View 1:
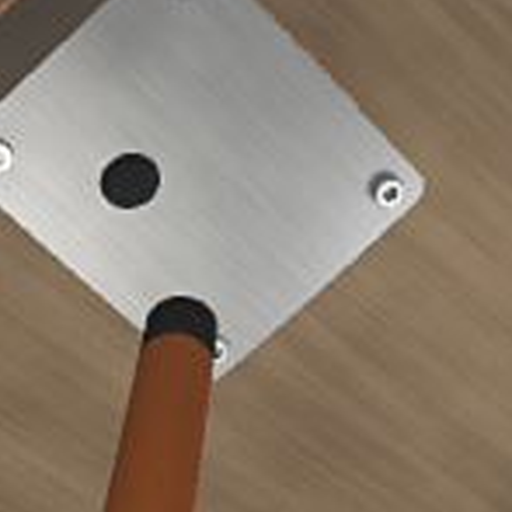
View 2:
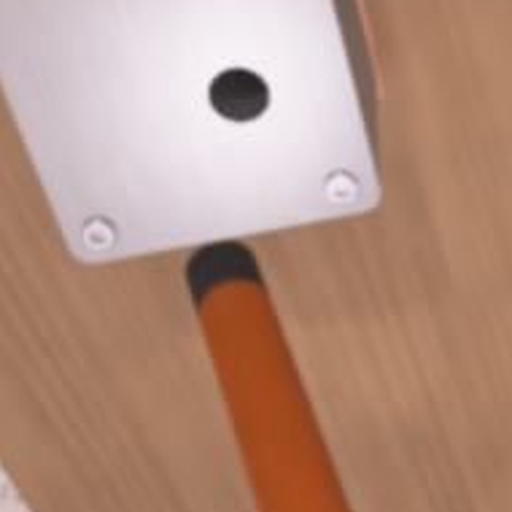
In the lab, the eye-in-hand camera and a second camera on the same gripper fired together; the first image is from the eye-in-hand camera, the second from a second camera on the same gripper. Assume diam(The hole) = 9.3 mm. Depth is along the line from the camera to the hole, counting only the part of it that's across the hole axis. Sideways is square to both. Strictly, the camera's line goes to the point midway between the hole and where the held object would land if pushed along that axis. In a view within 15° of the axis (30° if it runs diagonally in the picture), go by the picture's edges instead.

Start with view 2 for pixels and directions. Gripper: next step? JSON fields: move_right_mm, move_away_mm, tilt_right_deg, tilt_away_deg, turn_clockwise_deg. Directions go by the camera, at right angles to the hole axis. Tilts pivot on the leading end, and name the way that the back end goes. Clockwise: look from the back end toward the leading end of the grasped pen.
{"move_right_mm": -0.5, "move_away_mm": -0.4, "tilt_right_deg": -16, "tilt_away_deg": -2, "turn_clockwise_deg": 0}
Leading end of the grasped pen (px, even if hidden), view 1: (182, 321)
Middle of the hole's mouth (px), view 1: (130, 181)
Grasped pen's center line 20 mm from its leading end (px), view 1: (165, 423)
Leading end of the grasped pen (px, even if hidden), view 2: (219, 263)
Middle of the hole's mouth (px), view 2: (239, 95)
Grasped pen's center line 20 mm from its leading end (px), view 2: (256, 371)
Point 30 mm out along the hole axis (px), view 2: (223, 201)
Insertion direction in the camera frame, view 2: [-0.10, -0.56, 0.82]
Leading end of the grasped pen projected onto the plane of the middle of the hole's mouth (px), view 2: (242, 98)
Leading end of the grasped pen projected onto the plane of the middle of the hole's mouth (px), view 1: (126, 179)
